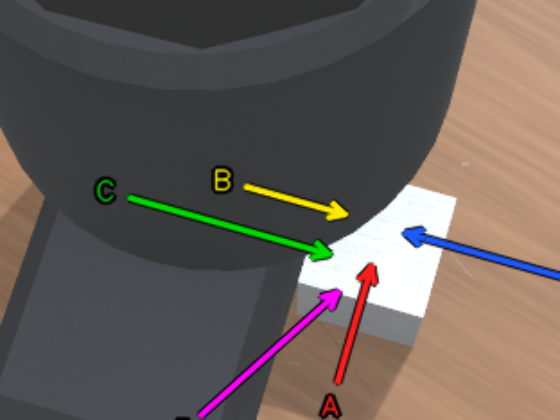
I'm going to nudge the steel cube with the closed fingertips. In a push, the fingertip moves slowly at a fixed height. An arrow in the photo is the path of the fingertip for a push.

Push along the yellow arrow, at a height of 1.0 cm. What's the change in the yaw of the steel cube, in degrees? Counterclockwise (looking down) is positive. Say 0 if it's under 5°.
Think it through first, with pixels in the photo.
The push goes from [246, 186] to [344, 214].
In the photo, it goes mostly right.
The center of mass is at [374, 257]. Projected to the push's height, it's at [373, 261].
The push's line passes above the center of mass.
Pushing right, above the center of mass, turns it clockwise.
Answer: -12
